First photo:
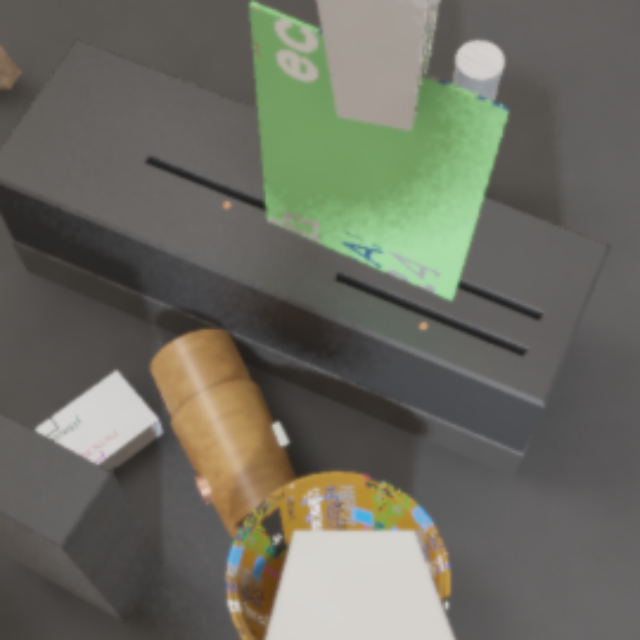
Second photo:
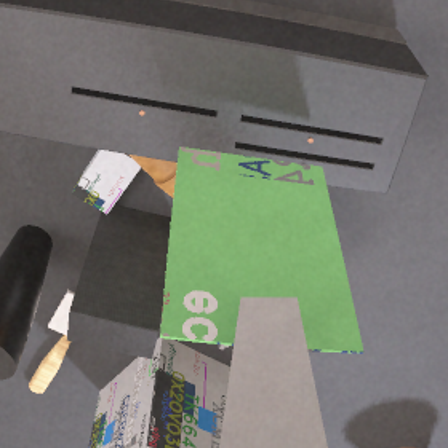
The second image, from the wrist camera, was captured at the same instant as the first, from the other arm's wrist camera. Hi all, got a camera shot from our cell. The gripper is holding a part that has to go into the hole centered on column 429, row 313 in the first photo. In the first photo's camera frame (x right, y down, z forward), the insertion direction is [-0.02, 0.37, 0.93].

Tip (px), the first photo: [359, 259]
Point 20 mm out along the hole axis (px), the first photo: [436, 276]
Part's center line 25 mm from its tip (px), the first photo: [363, 212]
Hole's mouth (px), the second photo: [306, 156]
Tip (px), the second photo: [251, 157]
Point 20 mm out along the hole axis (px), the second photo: [310, 185]
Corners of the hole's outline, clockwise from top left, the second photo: [236, 142], [374, 164], [372, 169], [235, 148]
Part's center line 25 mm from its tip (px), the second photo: [254, 200]
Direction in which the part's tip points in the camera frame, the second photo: [-0.07, -0.51, 0.86]
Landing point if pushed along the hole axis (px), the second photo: [251, 144]
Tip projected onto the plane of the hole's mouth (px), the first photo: [358, 278]

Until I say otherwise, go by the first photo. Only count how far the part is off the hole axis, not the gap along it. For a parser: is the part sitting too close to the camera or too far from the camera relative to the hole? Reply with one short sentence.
It is too far from the camera.

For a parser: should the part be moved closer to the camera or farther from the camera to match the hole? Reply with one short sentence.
It should be moved closer to the camera.

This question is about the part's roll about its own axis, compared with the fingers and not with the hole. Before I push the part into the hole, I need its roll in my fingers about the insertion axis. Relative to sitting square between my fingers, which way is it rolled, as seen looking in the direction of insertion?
Clockwise

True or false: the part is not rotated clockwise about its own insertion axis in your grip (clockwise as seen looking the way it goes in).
False

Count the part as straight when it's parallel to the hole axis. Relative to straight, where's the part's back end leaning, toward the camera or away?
It's leaning toward the camera.

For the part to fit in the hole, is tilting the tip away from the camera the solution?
No
